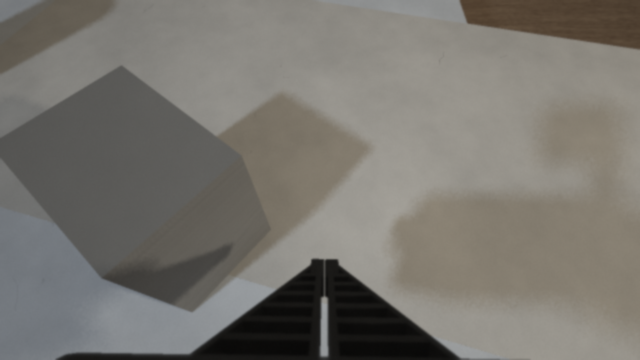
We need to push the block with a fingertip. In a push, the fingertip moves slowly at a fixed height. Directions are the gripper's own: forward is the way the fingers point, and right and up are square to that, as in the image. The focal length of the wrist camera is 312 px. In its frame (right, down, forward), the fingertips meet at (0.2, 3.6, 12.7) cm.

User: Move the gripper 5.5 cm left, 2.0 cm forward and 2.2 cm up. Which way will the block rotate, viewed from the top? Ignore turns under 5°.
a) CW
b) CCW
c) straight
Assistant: c
